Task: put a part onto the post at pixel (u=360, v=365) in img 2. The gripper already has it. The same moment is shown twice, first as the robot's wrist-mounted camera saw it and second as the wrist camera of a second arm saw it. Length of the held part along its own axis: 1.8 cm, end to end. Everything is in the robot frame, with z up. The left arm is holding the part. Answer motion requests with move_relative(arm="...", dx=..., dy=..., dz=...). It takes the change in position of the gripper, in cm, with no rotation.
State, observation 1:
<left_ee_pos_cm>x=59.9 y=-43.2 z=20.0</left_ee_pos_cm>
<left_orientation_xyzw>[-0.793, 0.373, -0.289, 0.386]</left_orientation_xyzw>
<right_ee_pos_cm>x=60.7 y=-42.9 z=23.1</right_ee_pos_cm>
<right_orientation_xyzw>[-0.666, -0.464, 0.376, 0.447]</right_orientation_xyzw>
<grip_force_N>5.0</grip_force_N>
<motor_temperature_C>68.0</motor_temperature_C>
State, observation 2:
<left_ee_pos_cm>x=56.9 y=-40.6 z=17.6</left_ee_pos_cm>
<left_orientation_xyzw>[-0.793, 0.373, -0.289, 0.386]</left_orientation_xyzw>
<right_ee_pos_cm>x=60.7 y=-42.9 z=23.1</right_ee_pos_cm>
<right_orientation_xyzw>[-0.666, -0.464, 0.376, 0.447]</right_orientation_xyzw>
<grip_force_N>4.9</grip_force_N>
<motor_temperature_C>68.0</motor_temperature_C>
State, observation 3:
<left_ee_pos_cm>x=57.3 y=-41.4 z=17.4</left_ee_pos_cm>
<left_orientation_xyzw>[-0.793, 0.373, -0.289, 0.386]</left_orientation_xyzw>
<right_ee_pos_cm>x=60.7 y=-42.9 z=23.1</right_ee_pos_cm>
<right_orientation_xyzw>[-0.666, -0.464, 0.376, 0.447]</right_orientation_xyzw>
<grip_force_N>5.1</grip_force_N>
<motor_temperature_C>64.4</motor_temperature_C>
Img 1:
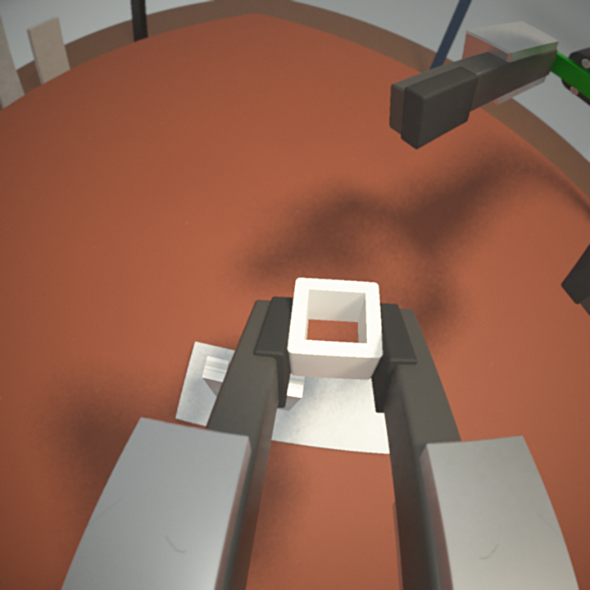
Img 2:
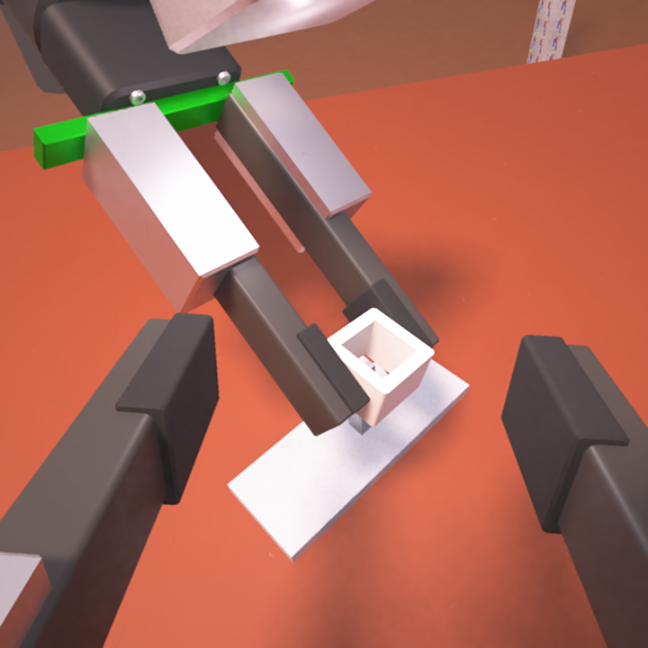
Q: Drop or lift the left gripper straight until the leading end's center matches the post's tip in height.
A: move_relative(arm="left", dx=0.0, dy=0.0, dz=-1.3)
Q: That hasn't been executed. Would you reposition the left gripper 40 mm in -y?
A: move_relative(arm="left", dx=0.0, dy=-4.0, dz=0.0)
